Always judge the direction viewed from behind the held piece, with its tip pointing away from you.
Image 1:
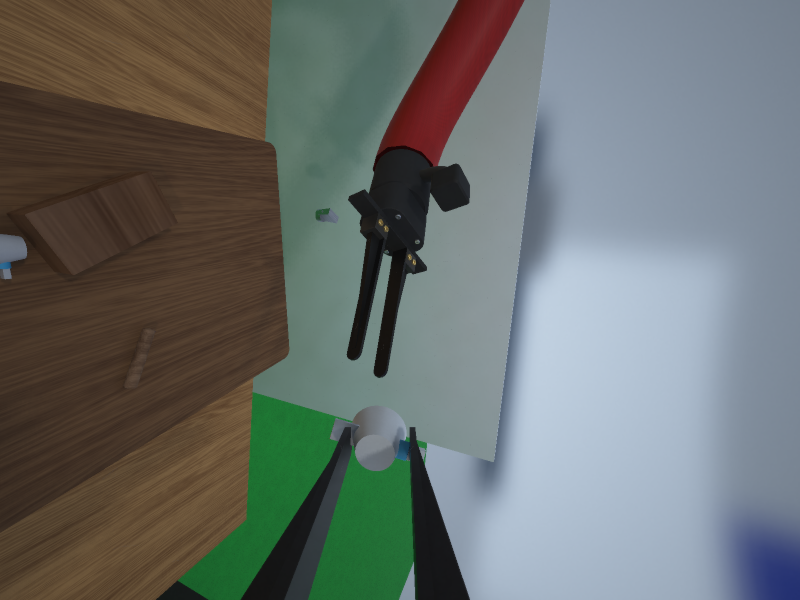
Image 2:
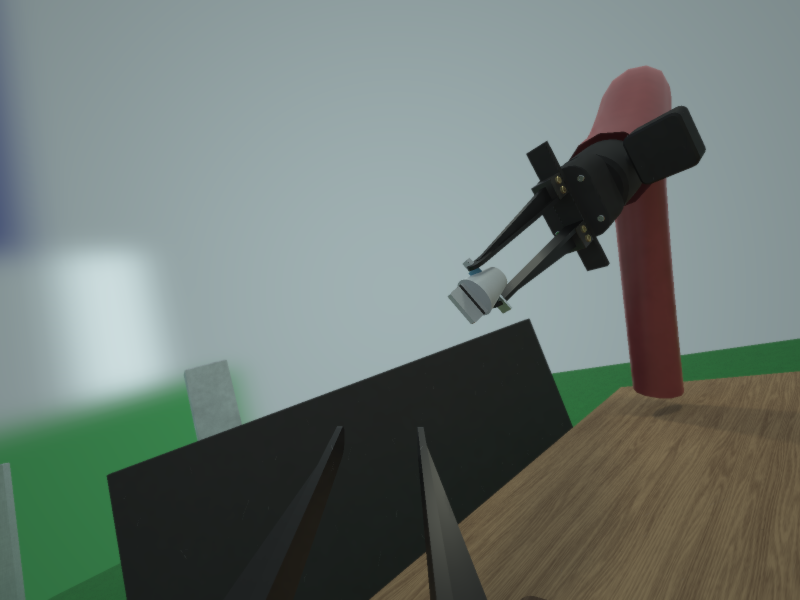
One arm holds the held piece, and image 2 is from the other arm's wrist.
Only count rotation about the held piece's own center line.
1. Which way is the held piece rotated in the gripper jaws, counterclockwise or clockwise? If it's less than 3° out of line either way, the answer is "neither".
Clockwise
